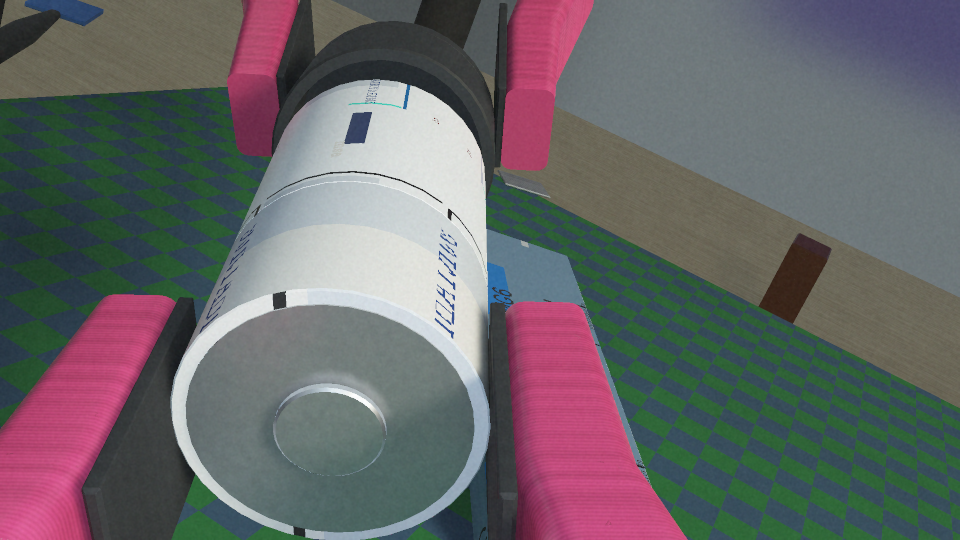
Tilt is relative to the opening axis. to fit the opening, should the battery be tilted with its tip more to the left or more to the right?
right
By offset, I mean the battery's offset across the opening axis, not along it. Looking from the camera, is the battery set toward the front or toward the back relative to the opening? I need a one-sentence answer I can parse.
It is set toward the front.
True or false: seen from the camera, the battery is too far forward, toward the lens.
True
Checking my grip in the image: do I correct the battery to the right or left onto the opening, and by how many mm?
Left, 0.6 mm
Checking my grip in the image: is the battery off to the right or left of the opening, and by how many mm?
Right, 0.6 mm
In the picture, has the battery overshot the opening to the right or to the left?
It has overshot to the right.
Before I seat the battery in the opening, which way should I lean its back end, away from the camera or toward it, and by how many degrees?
Toward the camera, by 5 degrees.
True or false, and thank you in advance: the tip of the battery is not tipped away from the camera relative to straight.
True
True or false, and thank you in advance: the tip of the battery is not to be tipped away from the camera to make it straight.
False
